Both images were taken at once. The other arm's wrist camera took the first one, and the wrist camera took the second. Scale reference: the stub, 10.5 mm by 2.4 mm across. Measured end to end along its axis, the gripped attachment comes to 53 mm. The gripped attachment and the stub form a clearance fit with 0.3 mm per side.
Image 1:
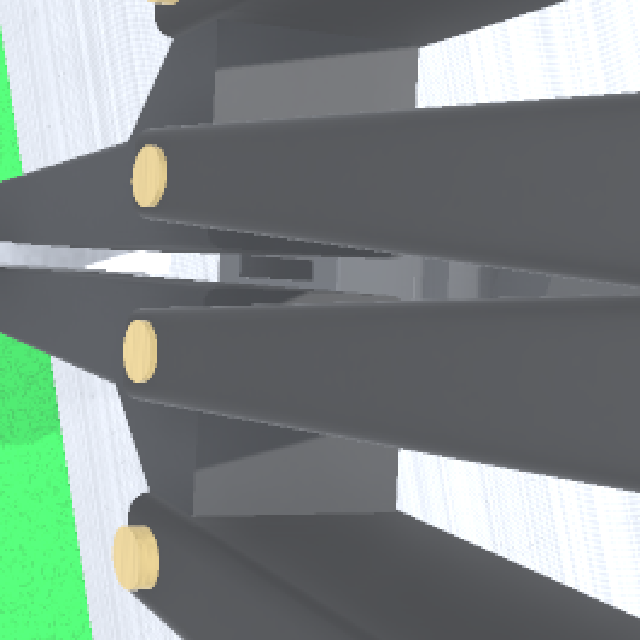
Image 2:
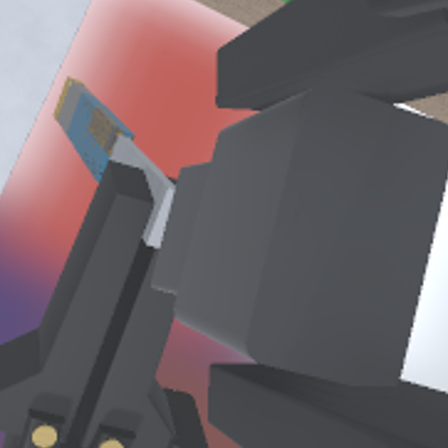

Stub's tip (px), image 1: [143, 264]

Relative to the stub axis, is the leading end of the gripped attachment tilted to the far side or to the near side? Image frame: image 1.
Near side

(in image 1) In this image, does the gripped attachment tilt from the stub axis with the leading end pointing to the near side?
Yes

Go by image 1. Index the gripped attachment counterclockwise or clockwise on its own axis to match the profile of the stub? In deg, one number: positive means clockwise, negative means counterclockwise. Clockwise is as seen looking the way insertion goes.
3
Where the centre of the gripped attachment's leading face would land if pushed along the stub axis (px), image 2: [165, 198]
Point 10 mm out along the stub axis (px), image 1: [207, 268]

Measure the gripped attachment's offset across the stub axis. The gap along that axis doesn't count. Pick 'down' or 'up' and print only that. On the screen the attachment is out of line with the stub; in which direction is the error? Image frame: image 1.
up
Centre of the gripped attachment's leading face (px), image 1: [275, 267]

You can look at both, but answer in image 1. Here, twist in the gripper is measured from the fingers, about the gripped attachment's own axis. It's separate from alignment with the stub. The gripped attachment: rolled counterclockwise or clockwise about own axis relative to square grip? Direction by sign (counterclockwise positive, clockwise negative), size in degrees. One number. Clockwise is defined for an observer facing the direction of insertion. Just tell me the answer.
-13
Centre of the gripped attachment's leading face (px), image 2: [198, 235]

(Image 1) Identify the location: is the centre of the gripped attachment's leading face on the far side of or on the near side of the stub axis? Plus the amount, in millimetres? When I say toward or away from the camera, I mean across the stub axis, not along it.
Far side, 3.4 mm
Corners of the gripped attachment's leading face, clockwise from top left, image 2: [180, 165], [245, 184], [215, 304], [148, 287]
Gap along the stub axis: 24.2 mm
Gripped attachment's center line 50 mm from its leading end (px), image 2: [342, 238]
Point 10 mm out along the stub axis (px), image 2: [176, 233]
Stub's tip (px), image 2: [163, 218]

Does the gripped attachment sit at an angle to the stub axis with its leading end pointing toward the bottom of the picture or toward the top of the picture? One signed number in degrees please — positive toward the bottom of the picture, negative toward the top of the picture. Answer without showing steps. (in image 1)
0
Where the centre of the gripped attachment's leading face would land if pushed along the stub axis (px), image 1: [127, 257]

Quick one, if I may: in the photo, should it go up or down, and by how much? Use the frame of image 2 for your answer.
Down, 3.5 mm

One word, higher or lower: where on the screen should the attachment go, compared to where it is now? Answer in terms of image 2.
lower
